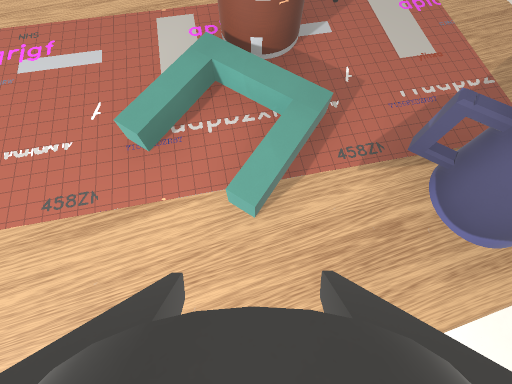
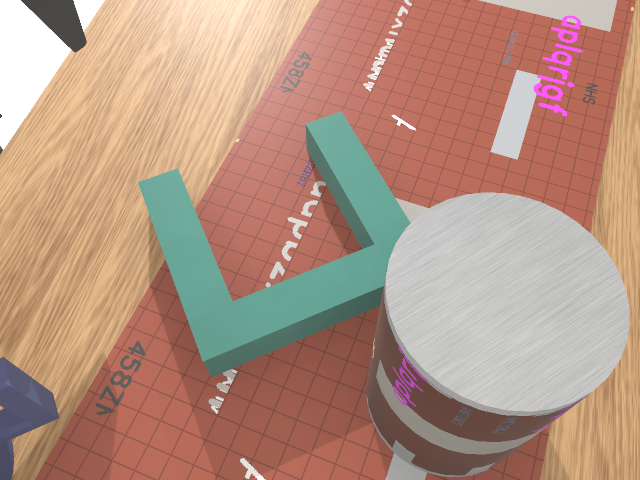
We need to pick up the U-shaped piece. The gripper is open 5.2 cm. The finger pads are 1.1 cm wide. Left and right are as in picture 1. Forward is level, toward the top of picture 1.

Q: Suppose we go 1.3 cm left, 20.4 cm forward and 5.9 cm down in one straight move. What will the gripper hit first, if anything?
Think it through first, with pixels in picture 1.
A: Path of the gripper's tip: (252, 284) to (239, 44)
Height above the table: 6.8 cm to 0.9 cm
After 15.1 cm, a finger hits the U-shaped piece at (276, 88).
Answer: The U-shaped piece
